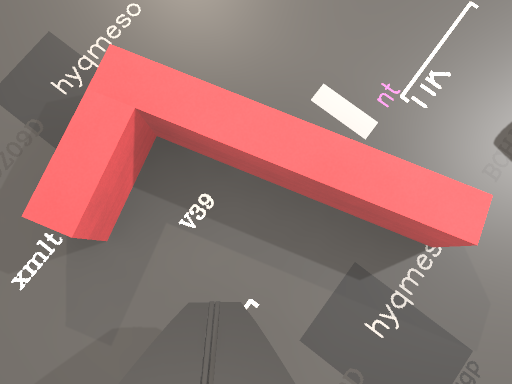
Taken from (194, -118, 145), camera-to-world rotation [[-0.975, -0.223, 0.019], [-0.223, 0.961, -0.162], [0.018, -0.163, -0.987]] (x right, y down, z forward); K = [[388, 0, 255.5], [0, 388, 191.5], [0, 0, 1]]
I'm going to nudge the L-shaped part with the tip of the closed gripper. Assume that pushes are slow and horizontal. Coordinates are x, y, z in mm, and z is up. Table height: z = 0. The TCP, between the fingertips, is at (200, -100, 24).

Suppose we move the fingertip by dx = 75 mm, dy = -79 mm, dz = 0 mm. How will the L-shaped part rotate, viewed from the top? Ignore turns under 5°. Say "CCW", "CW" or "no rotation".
CW

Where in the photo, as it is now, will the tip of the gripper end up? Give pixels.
(56, 21)

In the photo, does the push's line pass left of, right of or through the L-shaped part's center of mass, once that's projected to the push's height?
Left of it

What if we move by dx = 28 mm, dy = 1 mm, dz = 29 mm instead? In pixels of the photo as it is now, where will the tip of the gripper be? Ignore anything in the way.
(85, 302)
